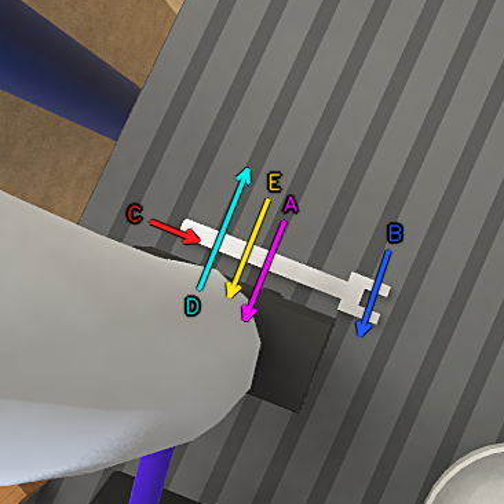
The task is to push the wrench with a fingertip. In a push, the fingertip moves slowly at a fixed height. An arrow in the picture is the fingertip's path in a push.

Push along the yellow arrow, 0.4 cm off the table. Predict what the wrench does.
It slides, and turns counterclockwise by about 35° (seen from above).
